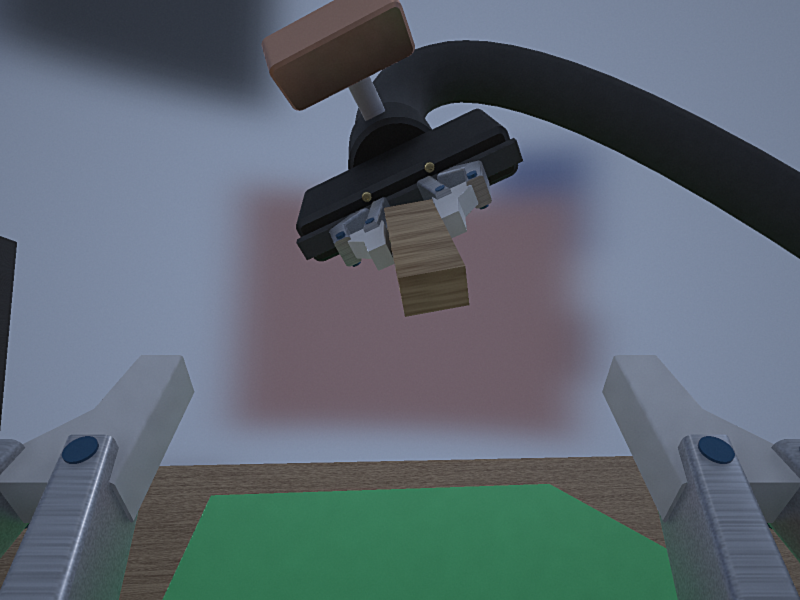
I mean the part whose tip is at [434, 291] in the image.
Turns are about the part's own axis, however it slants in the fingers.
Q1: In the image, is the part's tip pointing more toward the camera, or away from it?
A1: toward

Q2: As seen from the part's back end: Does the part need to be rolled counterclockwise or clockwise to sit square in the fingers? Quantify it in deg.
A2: 15° clockwise

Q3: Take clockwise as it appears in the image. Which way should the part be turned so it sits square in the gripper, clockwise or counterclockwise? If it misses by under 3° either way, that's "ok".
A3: counterclockwise

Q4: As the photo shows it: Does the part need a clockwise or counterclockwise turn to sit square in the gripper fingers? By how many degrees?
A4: 15° counterclockwise
